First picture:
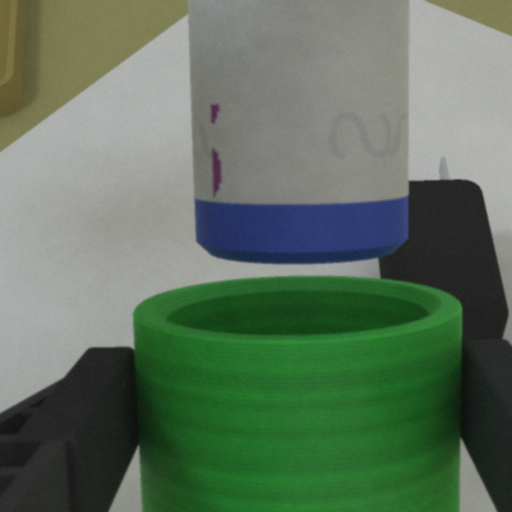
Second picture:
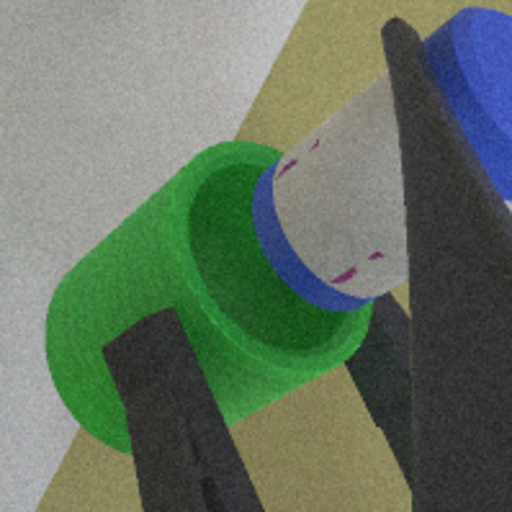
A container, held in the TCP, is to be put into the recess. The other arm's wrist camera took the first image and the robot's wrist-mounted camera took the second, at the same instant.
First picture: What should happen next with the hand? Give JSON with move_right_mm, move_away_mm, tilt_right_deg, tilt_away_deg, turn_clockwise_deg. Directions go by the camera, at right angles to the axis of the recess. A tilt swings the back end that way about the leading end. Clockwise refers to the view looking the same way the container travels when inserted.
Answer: {"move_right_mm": -0.8, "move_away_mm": 2.0, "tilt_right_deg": 0, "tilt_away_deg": 0, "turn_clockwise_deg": 0}
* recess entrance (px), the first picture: (297, 302)
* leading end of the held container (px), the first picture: (302, 250)
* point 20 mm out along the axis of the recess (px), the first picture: (295, 177)
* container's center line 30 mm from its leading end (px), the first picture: (299, 54)
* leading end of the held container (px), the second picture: (312, 237)
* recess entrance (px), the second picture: (279, 247)
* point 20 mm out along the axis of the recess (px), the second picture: (341, 203)
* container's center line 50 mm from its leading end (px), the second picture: (496, 106)
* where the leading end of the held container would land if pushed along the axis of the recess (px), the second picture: (286, 255)
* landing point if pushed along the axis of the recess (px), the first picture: (303, 304)
